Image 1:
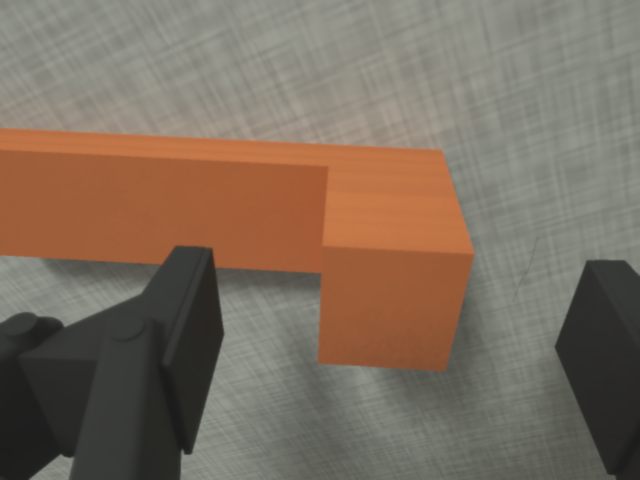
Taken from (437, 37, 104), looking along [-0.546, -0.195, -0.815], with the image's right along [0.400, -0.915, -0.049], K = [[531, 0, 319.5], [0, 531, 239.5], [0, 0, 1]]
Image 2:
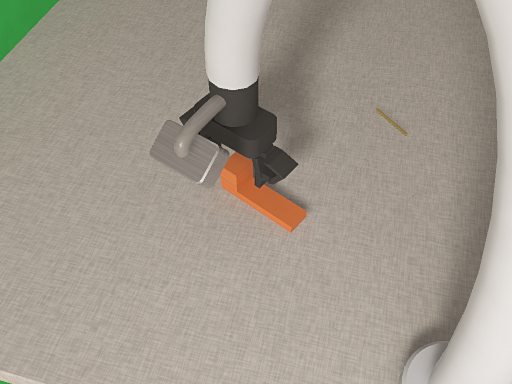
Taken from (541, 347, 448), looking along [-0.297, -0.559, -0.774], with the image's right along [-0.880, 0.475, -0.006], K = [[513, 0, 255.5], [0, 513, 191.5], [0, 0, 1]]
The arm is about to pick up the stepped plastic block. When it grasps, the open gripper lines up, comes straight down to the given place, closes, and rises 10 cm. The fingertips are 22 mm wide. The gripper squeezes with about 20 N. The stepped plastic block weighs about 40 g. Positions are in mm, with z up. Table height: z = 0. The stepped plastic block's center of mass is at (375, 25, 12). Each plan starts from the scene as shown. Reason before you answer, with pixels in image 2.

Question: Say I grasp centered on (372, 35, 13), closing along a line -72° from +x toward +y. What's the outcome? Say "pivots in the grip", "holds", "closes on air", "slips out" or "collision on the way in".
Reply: Open fingertips: (237, 177) and (281, 208)
Their height above the table: 13 mm
Way in: a finger hits the stepped plastic block at (229, 167).
Answer: collision on the way in

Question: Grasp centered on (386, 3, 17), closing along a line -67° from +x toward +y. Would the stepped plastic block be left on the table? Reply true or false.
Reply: Open fingertips: (212, 162) and (256, 189)
Their height above the table: 17 mm
Way in: clear.
The fingers overlap it by 20 mm from their tips.
Width at the pads: 23 mm
Once gripped, the pads press on it head-on.
Weight: about 40 g
Center of mass: (252, 188), 23 mm horizontally from the middle of where it's gripped
The pads can hold that.
Answer: false

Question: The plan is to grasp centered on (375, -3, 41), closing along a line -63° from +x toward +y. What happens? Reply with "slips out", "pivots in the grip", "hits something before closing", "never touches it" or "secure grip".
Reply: Open fingertips: (215, 141) and (264, 166)
Their height above the table: 41 mm
Way in: clear.
Between the pads: nothing. They close 4 mm short of it.
Answer: never touches it

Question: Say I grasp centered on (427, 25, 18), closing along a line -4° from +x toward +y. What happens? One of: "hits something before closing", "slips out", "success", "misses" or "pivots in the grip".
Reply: Open fingertips: (180, 213) and (236, 192)
Their height above the table: 18 mm
Way in: a finger hits the stepped plastic block at (233, 174).
Answer: hits something before closing
